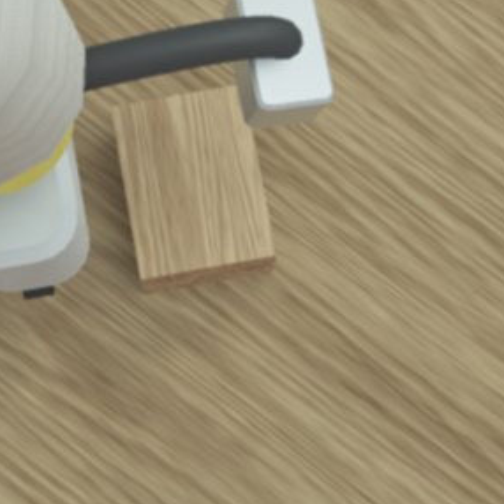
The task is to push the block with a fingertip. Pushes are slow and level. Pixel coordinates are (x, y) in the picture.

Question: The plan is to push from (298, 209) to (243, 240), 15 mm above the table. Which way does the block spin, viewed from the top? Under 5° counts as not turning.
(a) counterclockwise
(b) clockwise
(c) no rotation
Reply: b
